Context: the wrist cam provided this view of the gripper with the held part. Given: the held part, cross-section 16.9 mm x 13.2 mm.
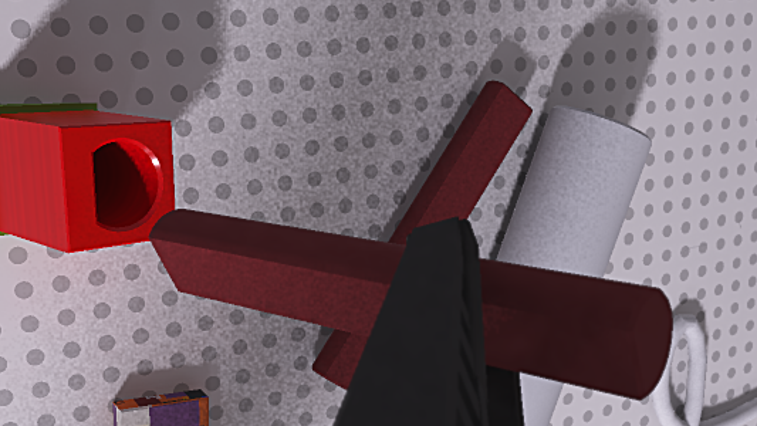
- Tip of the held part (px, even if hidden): (177, 249)
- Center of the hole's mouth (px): (122, 185)
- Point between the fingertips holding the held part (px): (464, 298)
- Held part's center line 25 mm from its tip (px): (266, 267)
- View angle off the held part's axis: 41 degrees
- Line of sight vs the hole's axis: 31 degrees
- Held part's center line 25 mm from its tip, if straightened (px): (253, 271)
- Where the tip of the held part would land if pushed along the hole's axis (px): (102, 229)
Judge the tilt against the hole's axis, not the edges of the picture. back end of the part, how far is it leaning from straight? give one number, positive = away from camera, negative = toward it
+7°
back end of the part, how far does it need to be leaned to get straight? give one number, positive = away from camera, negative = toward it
-7°
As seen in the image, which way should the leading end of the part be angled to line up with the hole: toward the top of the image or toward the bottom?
top
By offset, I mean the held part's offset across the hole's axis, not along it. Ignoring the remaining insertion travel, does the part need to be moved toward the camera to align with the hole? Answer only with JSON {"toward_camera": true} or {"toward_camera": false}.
{"toward_camera": false}
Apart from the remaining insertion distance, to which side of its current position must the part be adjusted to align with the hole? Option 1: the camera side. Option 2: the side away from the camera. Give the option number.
2
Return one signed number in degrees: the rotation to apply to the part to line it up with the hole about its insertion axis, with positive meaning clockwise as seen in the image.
29
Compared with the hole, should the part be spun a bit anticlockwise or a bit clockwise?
clockwise
